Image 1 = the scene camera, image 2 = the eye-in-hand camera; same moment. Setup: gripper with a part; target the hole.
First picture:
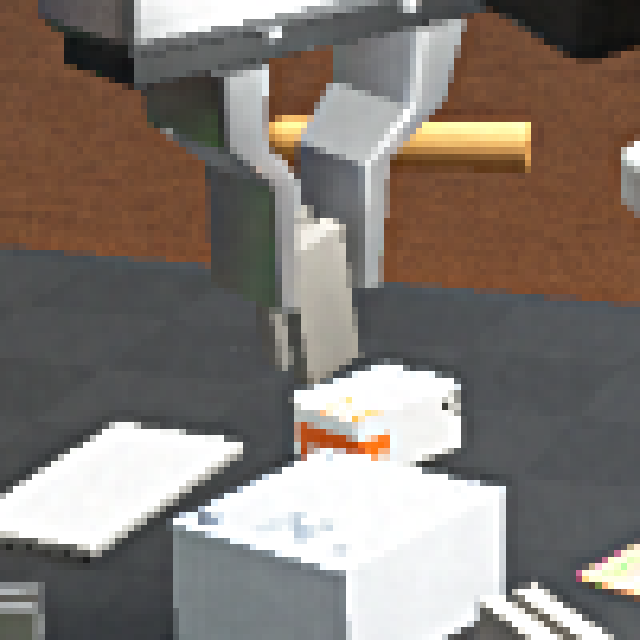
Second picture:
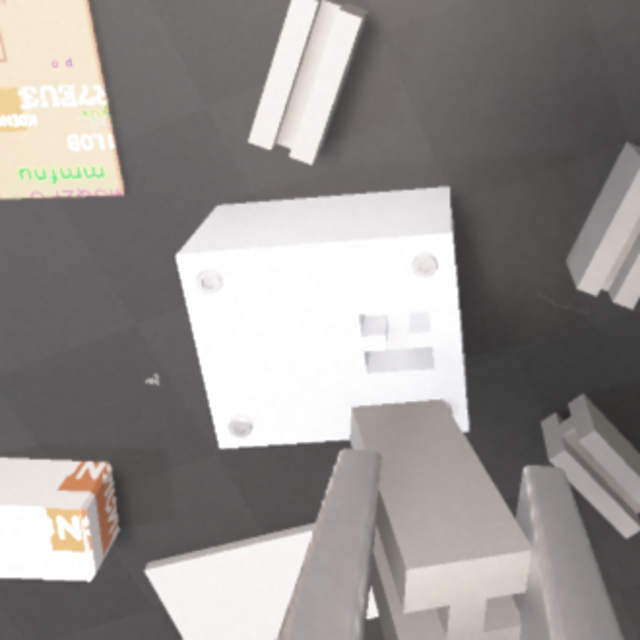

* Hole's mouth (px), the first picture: (296, 527)
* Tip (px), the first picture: (312, 358)
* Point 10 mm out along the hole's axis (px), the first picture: (295, 480)
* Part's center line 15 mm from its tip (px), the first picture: (302, 295)
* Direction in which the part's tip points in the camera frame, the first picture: [0.12, 0.77, 0.63]
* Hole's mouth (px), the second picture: (397, 341)
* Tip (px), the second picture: (394, 445)
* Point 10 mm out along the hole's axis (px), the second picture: (393, 372)
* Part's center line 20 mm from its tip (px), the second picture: (436, 545)
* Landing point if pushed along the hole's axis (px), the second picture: (406, 307)
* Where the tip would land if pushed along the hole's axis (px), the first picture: (317, 539)
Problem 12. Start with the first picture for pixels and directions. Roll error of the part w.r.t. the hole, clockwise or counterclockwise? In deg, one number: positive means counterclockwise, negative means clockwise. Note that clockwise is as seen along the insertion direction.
-10.4
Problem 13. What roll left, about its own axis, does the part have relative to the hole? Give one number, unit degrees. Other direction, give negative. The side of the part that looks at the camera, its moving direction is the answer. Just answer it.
10.4
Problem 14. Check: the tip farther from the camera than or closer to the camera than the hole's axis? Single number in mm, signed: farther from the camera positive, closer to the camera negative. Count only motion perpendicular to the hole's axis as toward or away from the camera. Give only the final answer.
-6.7
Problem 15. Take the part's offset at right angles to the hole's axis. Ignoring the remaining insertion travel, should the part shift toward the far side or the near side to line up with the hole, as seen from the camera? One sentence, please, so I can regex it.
It should shift toward the far side.
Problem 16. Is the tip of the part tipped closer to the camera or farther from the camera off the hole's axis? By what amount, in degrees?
17.9° farther
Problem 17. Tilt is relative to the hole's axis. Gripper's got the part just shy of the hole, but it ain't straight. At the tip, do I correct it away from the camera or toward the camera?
Toward
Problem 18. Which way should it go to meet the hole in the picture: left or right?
Left
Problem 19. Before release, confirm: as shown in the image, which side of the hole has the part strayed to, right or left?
Right
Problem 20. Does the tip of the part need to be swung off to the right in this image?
No.
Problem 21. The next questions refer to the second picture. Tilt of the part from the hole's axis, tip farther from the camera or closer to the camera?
Farther
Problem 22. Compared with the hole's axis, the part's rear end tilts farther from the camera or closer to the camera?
Closer
